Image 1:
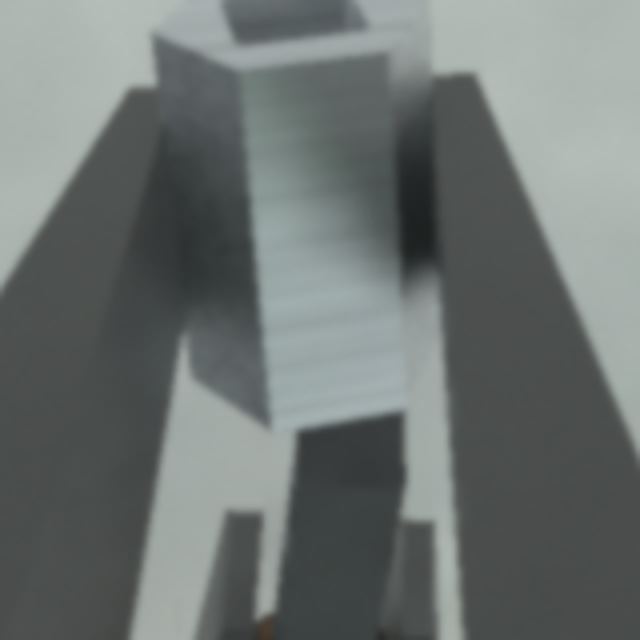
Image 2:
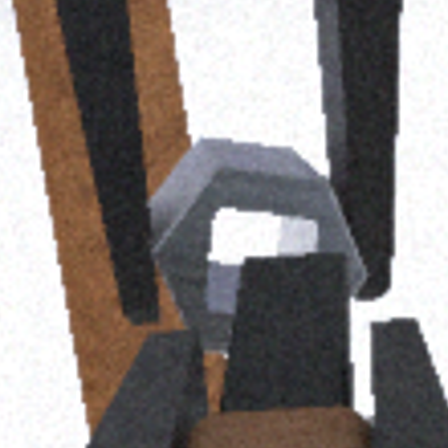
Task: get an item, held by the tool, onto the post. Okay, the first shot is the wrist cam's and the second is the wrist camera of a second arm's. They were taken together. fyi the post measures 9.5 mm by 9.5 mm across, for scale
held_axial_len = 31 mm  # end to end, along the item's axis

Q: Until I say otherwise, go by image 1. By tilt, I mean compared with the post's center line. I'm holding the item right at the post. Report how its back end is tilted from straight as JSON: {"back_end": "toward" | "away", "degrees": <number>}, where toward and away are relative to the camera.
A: {"back_end": "away", "degrees": 11}

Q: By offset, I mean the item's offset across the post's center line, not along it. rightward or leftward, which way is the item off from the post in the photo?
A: leftward

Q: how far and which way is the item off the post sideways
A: 3.7 mm left

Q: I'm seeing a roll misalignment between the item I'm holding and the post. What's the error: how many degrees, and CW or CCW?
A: 12° CCW

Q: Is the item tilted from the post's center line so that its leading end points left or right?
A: right

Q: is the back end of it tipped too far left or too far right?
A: left
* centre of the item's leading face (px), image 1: (318,358)
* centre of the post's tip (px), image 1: (351,443)
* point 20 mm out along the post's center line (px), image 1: (377,274)
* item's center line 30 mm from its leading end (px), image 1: (293,21)
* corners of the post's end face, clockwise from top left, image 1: (298,398), (406,405), (407,491), (293,484)
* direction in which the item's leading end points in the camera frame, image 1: [0.02, 0.91, 0.42]
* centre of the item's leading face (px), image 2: (261,265)
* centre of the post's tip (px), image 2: (297,302)
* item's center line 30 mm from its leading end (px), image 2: (237,221)
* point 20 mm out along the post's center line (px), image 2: (302,223)
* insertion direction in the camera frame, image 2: [0.08, 0.42, -0.91]
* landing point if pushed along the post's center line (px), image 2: (256,307)
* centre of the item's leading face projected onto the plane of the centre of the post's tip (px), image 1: (308,438)
